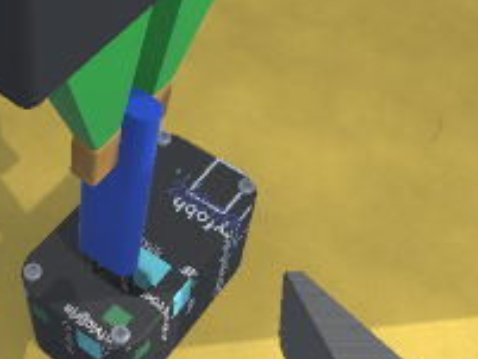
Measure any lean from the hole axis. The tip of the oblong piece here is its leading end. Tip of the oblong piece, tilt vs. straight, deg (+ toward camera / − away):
6°

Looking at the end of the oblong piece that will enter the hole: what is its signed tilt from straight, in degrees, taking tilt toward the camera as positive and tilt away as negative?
6°

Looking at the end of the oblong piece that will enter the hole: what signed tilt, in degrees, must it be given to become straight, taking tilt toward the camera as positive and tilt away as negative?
-6°

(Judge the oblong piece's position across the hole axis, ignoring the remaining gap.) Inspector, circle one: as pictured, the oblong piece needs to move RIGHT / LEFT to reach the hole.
Right

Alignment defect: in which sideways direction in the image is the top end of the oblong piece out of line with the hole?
Right

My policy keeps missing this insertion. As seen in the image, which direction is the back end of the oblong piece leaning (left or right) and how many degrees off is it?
Right, 5 degrees

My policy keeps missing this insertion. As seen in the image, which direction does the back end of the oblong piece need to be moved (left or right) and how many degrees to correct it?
Left, 5 degrees

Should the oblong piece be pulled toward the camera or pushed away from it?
pulled
